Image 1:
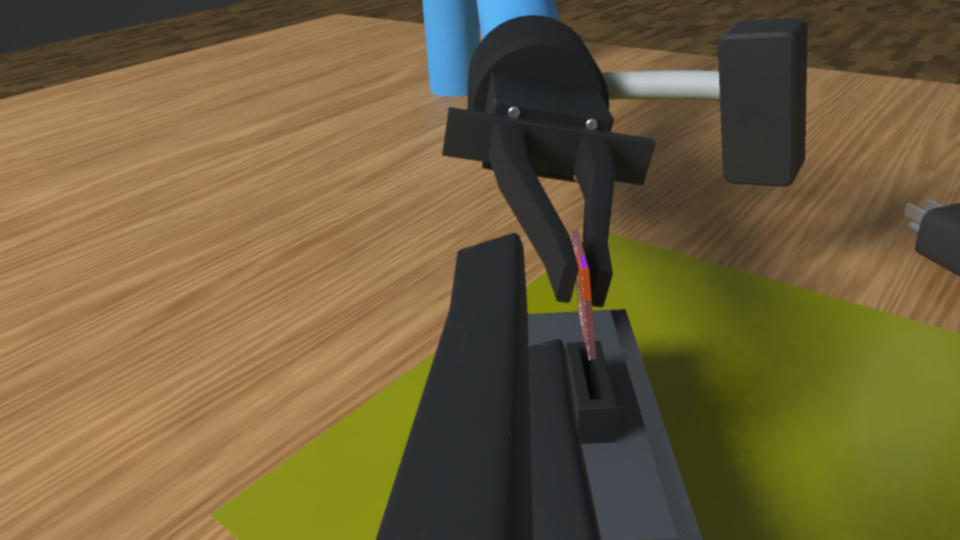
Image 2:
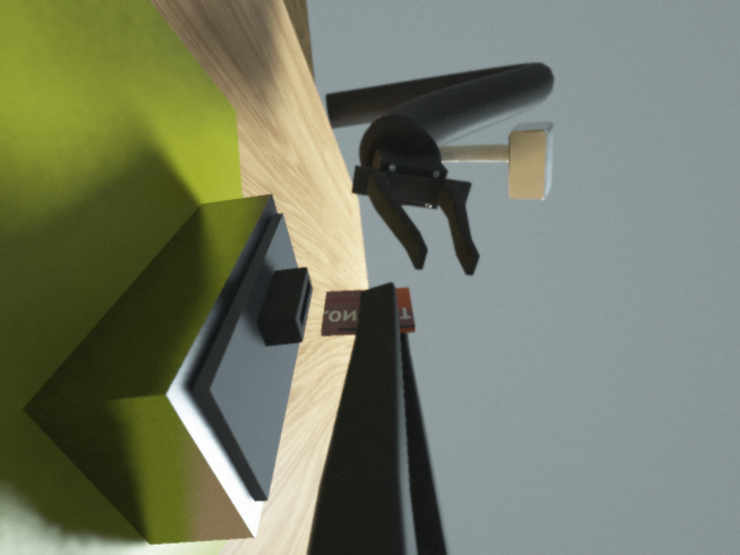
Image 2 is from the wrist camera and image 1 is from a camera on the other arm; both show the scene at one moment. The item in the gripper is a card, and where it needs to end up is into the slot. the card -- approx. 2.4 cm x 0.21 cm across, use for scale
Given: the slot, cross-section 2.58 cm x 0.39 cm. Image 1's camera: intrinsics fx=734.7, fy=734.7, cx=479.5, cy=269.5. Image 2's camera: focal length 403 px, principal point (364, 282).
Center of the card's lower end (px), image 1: (587, 336)
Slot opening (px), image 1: (590, 372)
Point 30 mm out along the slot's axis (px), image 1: (592, 290)
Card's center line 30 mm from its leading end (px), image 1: (580, 254)
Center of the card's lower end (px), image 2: (323, 312)
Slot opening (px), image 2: (305, 301)
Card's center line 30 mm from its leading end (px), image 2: (406, 308)
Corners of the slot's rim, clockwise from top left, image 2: (308, 279), (310, 287), (302, 327), (299, 319)
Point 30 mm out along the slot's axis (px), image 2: (383, 292)
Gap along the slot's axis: 7.8 mm
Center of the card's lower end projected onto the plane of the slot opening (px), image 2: (302, 314)
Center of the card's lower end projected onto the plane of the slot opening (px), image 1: (586, 356)
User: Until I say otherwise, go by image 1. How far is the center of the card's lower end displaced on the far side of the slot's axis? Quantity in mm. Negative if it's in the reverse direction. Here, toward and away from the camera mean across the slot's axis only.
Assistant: 7.9
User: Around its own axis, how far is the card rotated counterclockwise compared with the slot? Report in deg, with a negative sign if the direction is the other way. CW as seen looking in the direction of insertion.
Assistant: 0
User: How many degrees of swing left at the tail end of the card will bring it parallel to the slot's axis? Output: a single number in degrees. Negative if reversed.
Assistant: -5
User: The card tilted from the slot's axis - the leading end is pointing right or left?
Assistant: Right
